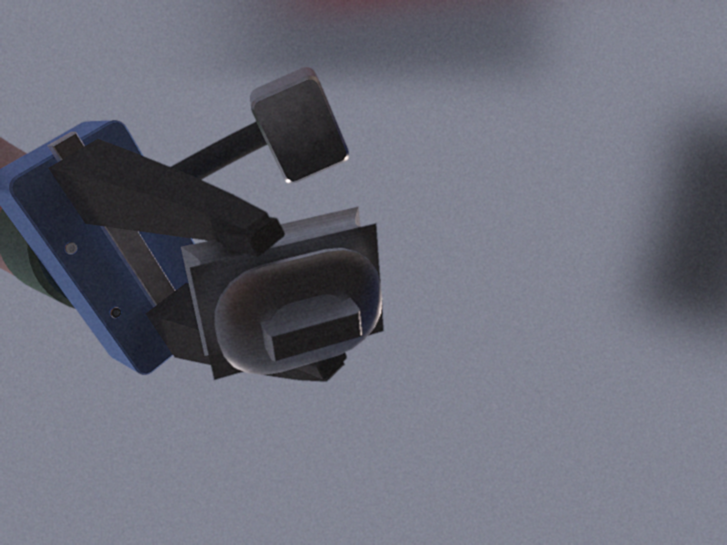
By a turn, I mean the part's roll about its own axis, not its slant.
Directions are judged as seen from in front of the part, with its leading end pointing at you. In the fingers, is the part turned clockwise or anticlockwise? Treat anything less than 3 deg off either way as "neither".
Clockwise
